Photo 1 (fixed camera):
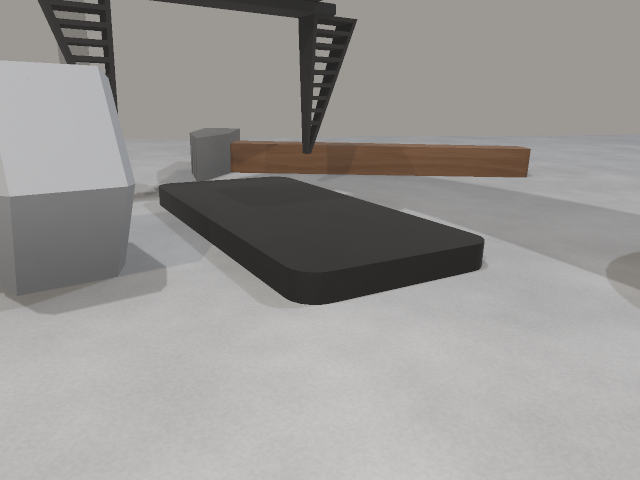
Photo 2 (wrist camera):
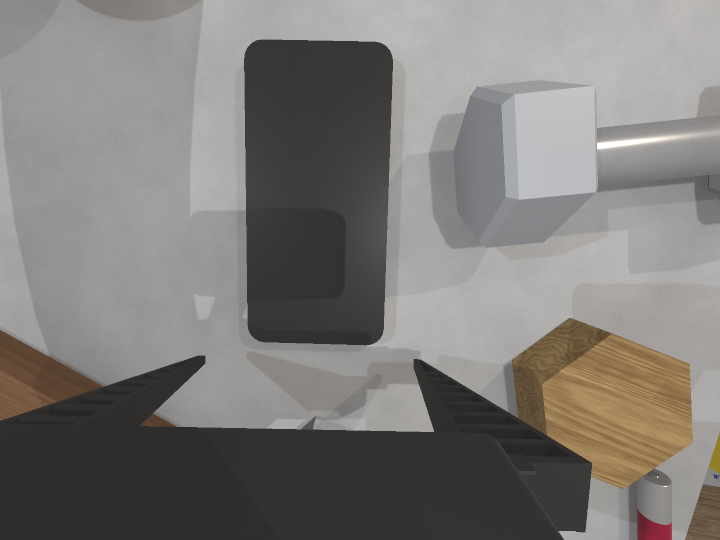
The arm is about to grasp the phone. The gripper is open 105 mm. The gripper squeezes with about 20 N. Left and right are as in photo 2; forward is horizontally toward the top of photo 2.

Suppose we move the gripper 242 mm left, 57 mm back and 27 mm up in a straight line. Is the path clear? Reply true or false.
true
